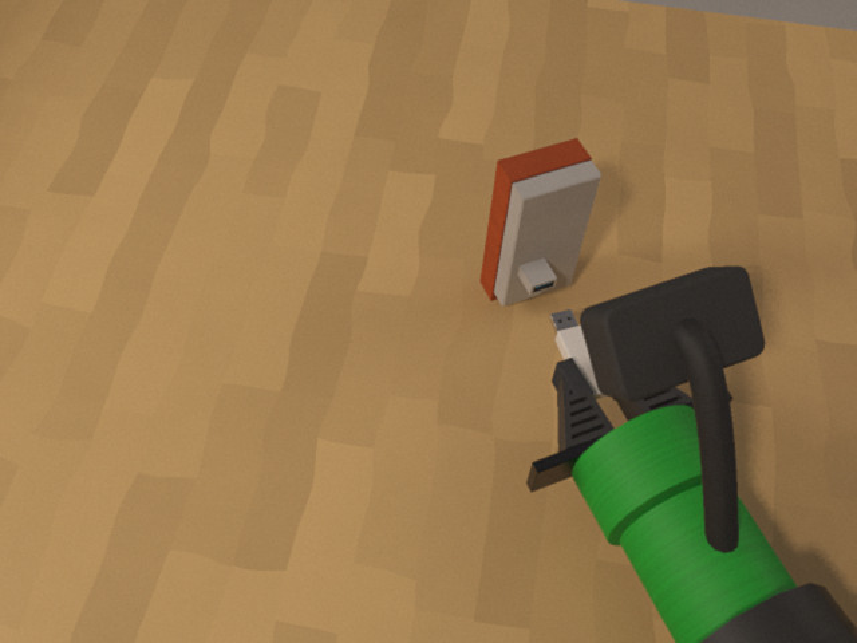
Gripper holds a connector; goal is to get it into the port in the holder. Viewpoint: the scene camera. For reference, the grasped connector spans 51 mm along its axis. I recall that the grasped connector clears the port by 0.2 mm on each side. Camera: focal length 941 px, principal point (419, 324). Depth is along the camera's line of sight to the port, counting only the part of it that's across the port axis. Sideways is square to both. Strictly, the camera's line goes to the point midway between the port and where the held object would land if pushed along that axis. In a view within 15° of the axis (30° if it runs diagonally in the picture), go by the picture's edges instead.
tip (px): (559, 313)
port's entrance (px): (543, 286)
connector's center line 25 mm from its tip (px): (578, 353)
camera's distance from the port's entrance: 51.1 cm
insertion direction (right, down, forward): [-0.39, -0.77, 0.51]
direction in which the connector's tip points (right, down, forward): [-0.30, -0.82, 0.49]
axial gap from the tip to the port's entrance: 19.0 mm
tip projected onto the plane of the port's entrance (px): (543, 286)
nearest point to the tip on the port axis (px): (559, 313)
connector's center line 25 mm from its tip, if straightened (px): (582, 350)

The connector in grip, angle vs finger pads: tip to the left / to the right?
right

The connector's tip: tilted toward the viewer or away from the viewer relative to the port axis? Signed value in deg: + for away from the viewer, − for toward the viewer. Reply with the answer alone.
-1

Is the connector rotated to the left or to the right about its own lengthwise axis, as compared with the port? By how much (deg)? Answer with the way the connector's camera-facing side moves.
Can't tell exactly from this view: probably between 9° left and 19° right. A closer look or another angle would help.

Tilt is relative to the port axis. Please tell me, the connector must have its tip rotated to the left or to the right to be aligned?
To the left.

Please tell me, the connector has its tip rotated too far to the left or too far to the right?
Too far to the right.

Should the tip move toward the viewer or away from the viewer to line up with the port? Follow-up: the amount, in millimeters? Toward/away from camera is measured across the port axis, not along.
away, 0.1 mm

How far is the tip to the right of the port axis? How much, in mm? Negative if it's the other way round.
0.0
